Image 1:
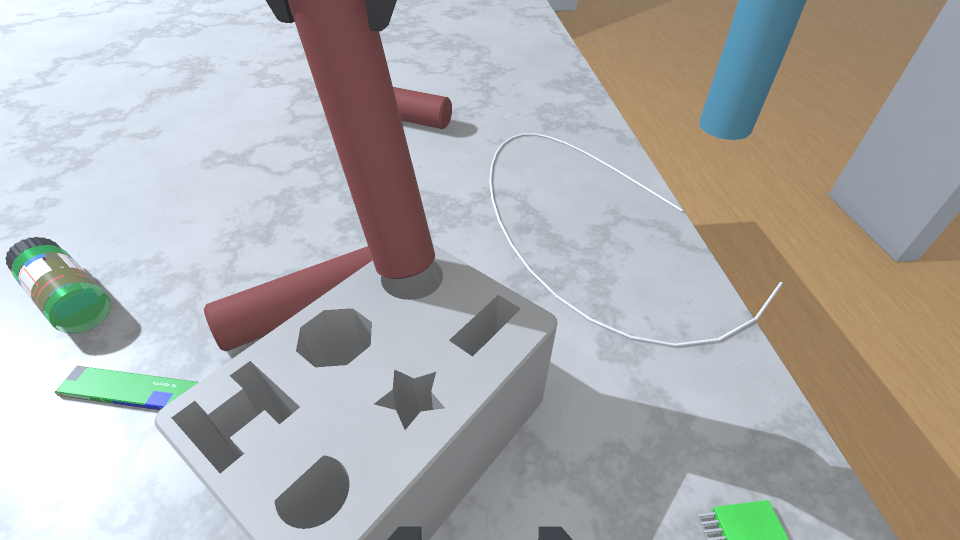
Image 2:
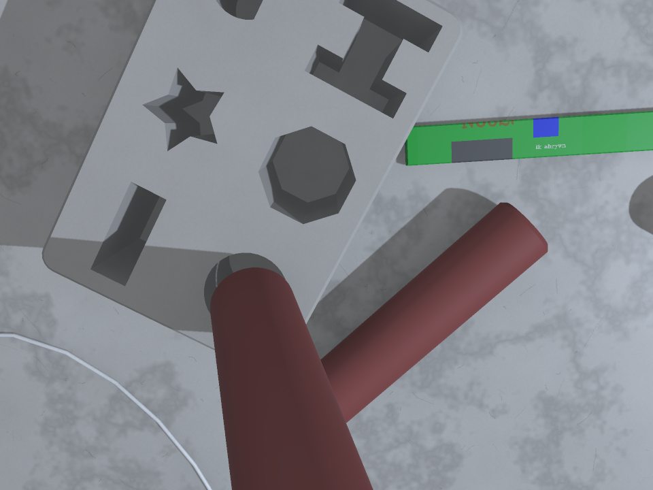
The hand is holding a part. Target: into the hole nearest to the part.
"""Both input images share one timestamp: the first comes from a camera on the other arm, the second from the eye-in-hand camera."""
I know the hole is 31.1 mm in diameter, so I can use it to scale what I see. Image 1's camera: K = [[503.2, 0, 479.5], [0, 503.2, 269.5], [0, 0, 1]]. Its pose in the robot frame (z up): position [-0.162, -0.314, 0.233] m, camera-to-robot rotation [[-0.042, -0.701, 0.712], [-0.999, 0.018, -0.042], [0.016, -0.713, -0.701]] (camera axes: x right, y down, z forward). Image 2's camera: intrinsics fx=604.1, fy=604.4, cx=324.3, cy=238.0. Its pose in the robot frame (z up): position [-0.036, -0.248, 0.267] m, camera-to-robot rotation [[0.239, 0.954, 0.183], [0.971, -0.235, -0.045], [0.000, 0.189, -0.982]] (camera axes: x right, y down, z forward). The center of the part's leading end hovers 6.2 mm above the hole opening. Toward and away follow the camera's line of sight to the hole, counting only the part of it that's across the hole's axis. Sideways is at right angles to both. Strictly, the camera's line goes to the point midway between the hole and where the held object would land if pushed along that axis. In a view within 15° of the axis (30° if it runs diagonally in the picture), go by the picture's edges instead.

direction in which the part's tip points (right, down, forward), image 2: [-0.23, -0.37, 0.90]
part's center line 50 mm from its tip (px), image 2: (273,385)
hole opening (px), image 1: (412,276)
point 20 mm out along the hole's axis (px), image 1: (408,247)
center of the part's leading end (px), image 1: (406,264)
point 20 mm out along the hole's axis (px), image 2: (238,310)
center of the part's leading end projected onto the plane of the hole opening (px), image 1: (407,273)
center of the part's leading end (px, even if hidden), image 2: (252,303)
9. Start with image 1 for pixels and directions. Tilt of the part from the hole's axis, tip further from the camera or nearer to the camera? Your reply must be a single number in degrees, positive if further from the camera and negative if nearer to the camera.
-15
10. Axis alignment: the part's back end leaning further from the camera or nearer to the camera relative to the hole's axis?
further
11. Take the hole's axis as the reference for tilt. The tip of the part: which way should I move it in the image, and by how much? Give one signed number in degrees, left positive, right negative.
8°
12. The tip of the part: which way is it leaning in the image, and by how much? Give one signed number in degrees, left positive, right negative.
-8°
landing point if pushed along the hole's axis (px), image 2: (254,298)
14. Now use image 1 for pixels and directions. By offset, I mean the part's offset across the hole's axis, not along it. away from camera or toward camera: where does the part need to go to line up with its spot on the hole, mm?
toward camera, 2.7 mm
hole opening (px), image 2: (246,293)
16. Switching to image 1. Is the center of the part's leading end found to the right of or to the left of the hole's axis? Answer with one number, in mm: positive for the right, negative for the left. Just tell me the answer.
-2.0
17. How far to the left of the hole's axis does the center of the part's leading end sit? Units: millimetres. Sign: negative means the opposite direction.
2.0
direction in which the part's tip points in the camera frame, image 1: [0.17, 0.85, 0.51]
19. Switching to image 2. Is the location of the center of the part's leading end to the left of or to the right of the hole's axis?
right
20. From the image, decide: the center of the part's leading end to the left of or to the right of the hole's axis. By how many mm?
right, 3.4 mm
